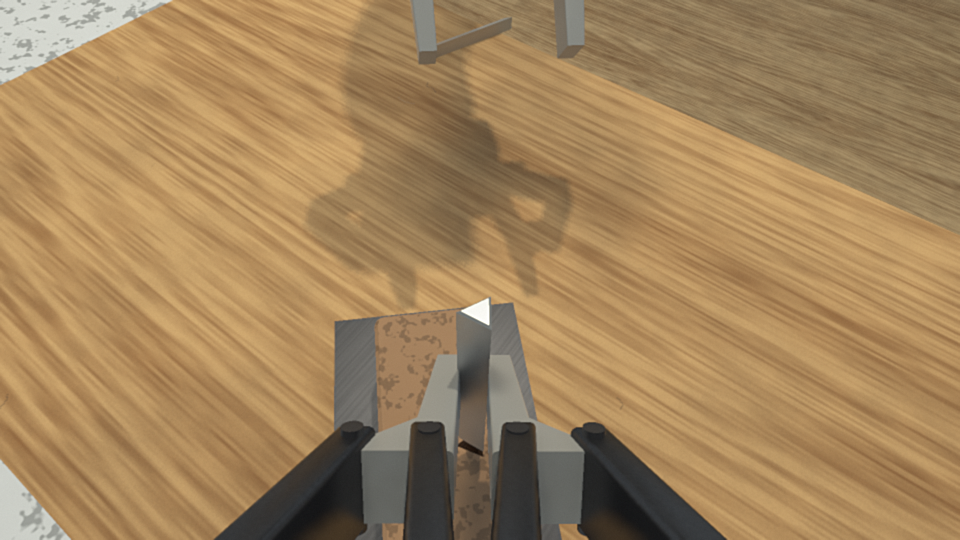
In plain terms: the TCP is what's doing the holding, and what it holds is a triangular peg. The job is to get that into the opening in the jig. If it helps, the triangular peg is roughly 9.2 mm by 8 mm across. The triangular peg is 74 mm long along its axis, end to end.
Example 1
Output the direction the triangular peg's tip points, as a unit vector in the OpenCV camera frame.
[-0.02, 0.62, 0.79]
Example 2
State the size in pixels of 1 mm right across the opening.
3.0
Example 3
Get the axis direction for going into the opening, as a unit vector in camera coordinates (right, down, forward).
[-0.03, 0.58, 0.82]
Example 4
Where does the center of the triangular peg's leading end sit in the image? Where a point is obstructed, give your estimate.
(475, 438)
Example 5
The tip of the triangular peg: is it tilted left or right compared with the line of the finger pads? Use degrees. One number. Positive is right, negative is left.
0
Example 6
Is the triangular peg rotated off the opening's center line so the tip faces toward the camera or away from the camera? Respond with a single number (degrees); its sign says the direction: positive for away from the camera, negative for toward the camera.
-3
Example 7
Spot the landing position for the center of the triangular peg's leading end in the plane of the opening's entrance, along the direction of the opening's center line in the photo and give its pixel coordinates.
(474, 446)
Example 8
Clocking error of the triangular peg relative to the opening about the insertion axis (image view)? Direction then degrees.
CW 8 deg
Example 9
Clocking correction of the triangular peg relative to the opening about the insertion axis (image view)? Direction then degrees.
CCW 8 deg
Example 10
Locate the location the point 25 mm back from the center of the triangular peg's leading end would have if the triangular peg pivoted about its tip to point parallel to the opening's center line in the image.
(477, 409)
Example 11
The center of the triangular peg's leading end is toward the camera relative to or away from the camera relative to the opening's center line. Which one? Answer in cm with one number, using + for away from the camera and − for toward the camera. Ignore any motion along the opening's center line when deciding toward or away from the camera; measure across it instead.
-0.10
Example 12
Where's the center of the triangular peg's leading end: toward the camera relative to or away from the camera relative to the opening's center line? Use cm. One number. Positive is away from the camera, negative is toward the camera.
-0.10
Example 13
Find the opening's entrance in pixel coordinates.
(472, 443)
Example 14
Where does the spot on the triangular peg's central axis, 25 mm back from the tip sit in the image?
(476, 405)
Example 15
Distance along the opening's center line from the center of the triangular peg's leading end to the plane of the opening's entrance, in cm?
0.80 cm
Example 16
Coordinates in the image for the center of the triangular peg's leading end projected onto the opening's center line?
(473, 435)
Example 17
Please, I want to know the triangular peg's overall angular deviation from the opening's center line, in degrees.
3
